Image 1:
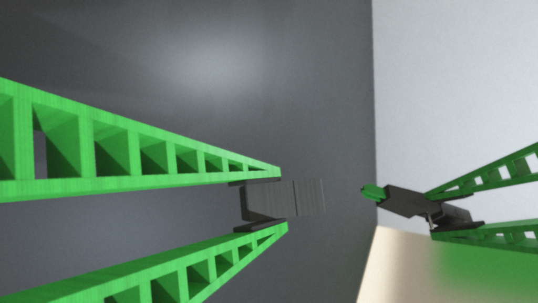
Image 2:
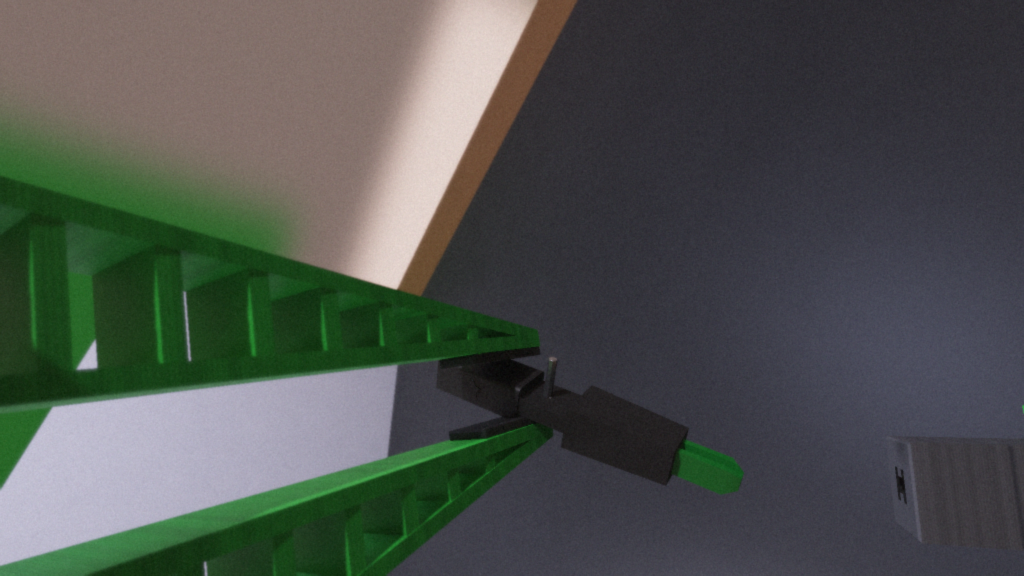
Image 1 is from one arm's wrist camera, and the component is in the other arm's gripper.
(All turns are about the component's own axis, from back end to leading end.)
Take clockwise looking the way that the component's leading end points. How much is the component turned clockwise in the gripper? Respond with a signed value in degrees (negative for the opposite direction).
17
